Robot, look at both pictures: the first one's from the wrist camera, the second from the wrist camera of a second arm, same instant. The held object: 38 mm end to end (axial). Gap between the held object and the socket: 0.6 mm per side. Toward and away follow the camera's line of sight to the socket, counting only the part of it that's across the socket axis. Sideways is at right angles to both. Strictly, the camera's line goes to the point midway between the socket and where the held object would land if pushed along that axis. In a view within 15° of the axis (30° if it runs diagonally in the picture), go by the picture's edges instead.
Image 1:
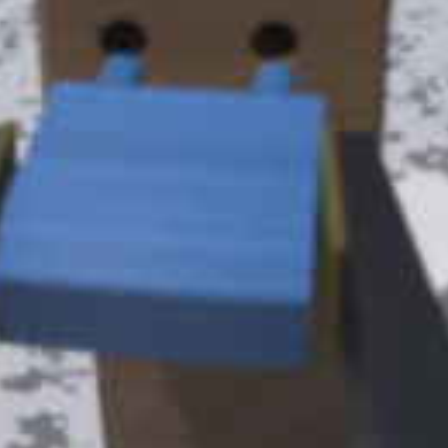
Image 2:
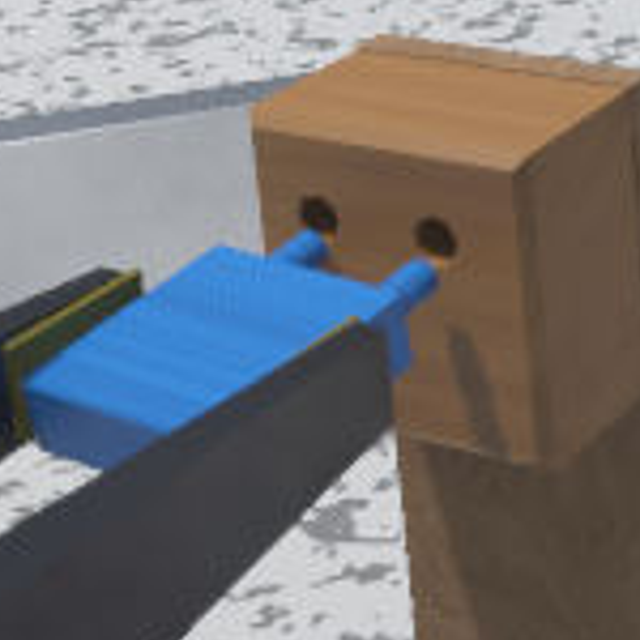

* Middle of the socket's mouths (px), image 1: (199, 44)
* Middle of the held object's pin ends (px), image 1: (199, 72)
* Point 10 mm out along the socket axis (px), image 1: (194, 87)
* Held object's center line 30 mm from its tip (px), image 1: (156, 263)
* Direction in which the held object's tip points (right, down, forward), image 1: [0.02, -0.47, 0.88]
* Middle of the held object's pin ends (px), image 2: (371, 258)
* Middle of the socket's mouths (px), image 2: (375, 230)
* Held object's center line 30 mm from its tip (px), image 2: (175, 406)
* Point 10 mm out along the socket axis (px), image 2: (318, 267)
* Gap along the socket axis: 1.3 mm
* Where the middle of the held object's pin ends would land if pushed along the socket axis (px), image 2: (378, 253)
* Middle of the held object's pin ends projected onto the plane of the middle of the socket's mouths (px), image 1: (200, 67)
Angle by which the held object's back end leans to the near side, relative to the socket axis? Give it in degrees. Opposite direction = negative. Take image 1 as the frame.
-7.1
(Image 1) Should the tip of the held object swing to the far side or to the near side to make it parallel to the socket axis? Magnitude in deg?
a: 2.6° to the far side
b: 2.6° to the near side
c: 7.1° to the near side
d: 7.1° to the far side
d
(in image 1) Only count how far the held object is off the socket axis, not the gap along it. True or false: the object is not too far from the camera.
False
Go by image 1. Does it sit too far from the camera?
Yes.
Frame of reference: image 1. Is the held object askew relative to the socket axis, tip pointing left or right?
Right
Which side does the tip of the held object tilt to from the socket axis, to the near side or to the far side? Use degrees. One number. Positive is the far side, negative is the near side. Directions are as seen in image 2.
-7.7
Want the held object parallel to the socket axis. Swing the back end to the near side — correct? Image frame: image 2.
Yes
